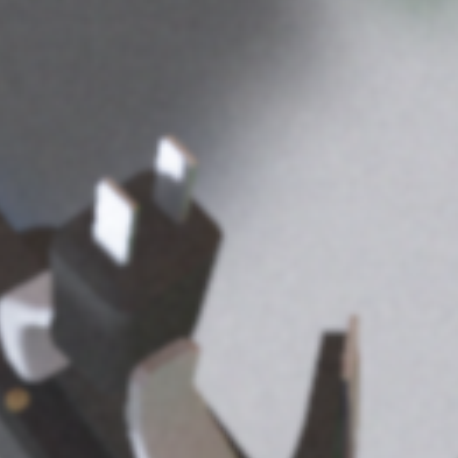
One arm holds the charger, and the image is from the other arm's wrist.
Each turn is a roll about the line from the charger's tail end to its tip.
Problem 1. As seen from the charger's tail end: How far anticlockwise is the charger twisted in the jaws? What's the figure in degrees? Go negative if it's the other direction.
-8
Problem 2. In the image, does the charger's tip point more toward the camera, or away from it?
toward
